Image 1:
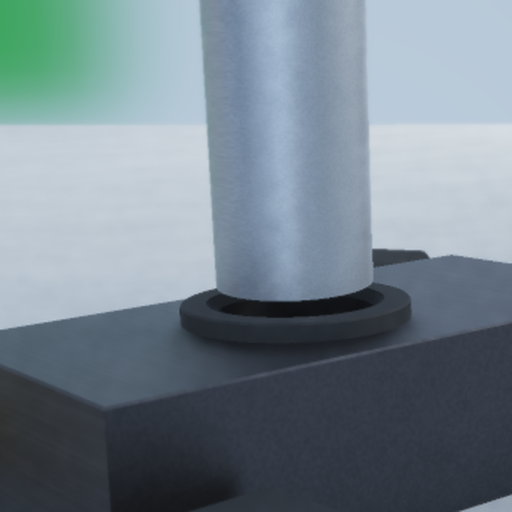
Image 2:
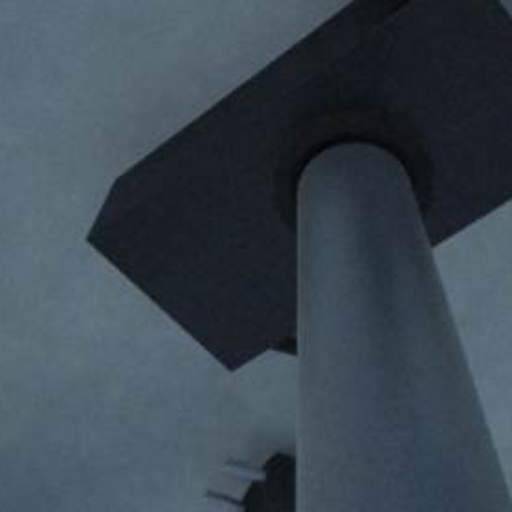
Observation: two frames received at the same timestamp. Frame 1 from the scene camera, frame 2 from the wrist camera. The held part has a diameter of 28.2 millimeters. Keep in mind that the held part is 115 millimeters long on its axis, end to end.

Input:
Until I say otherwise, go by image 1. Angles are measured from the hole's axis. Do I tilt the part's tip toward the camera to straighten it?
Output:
Yes.
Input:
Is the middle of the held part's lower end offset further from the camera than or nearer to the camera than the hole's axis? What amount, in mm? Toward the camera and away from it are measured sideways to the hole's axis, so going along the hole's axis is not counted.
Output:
0 mm
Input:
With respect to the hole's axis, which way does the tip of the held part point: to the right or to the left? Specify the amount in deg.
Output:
right, 0.5°
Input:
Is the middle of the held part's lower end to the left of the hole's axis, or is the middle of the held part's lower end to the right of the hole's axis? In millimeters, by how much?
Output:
0 mm
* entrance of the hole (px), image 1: [295, 299]
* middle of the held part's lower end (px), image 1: [294, 282]
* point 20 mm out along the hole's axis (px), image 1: [291, 188]
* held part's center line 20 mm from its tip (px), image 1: [289, 171]
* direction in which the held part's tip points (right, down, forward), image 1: [0.05, 0.96, 0.27]
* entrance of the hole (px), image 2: [353, 187]
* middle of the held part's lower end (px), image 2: [353, 194]
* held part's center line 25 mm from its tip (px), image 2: [363, 252]
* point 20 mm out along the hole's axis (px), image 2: [359, 234]
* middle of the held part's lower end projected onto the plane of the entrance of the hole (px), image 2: [353, 187]
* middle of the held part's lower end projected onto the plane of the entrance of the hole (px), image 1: [295, 299]
